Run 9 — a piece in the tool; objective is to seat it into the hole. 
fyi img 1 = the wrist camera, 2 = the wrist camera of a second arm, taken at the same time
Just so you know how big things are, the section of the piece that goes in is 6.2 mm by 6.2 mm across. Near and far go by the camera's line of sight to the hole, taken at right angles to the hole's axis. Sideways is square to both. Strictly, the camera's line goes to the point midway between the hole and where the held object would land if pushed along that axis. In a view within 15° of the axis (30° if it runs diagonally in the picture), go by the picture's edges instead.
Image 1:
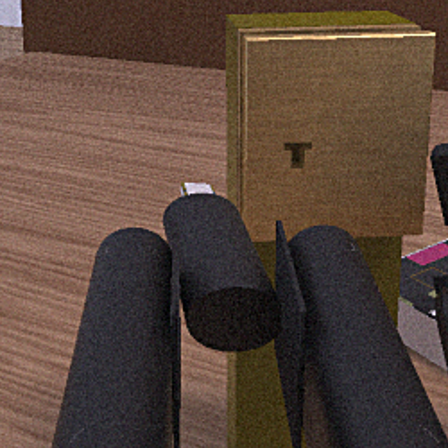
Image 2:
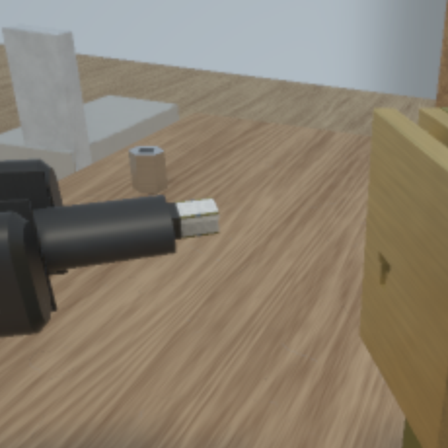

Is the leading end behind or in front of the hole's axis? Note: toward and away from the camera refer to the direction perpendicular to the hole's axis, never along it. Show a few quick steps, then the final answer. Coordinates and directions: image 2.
Image 2: leading end at [216, 217], hole at [383, 273]
Image 1: leading end at [194, 197], hole at [297, 155]
Let g be the gap along the axis, d the offset away from image 2's camera, and s the offset downward in image 2
s ≈ -13.6 mm
In image 2 it looks 33.9 mm out along the axis: 0.95 g + 0.32 d + 0.02 s = 33.9
In image 1 it looks -21.7 mm across the axis (right is positive): -0.99 d - 0.11 s = -21.7
Solving: g = 28.1 mm, d = 23.4 mm
=> behind
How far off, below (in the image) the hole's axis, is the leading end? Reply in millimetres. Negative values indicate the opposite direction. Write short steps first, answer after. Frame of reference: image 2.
Leading end at [216, 217], hole at [383, 273]
Gap along the axis ≈ 28.1 mm
Pushed straight in, it lands at [345, 210]
Its miss has a component of 65.0 px toward the top of the picture
Scale that way ≈ 4.79 px/mm
Offset = 65.0 / 4.79 = 13.6 mm
=> -13.6
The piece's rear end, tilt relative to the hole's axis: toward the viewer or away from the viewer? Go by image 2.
toward
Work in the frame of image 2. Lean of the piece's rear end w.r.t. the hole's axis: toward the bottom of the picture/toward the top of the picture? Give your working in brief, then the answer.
Leading end at [216, 217]
30 mm back along its center line: [59, 238]
If it were straight, that would be at [57, 226]
The difference has a component of 12.6 px toward the bottom of the picture
At about 5.22 px/mm, that's 12.6 / 5.22 = 2.4 mm
Its rear end leans asin(2.4 / 30) = 5° that way, so its leading end points toward the top of the picture
=> down
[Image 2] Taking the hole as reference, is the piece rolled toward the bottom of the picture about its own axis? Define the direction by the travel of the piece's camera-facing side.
yes
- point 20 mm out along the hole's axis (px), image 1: [318, 187]
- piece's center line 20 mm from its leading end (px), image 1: [211, 248]
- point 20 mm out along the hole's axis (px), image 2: [281, 282]
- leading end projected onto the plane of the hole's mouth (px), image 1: [184, 150]
